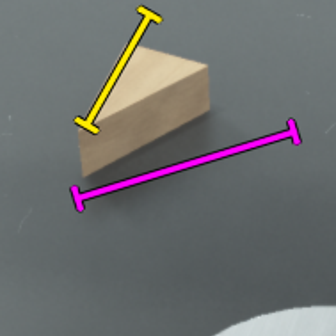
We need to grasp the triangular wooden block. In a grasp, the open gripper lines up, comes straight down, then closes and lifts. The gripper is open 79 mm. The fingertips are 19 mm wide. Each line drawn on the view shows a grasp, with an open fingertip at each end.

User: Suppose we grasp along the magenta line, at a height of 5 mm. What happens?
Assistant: The fingers miss it, and close on air.
